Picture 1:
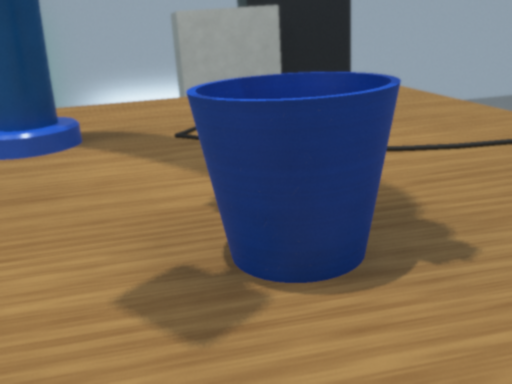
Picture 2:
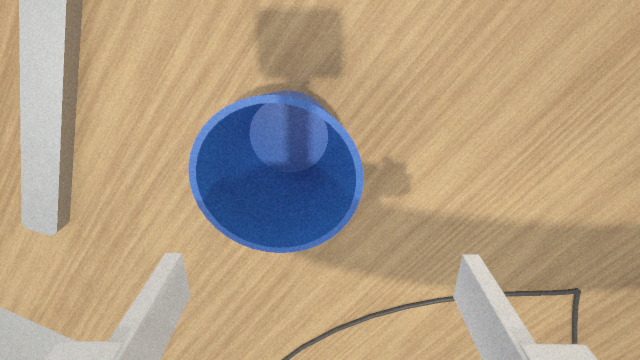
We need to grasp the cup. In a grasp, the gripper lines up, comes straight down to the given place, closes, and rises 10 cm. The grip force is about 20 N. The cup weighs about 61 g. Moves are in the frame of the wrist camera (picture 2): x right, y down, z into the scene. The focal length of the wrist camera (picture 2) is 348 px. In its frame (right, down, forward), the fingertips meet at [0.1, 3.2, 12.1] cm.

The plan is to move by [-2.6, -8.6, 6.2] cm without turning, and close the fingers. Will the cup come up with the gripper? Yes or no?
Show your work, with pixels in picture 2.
Open fingertips: [182, 77] and [359, 77]
Their height above the table: 3.8 cm
Way in: clear.
The fingers overlap it by 3.6 cm from their tips.
They only catch its edge, so the first finger pushes it aside.
Answer: No

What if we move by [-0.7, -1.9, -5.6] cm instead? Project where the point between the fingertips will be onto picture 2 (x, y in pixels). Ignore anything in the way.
[287, 253]

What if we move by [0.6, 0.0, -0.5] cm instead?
[338, 276]

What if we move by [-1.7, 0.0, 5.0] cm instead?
[286, 245]

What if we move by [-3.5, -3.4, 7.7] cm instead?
[259, 176]
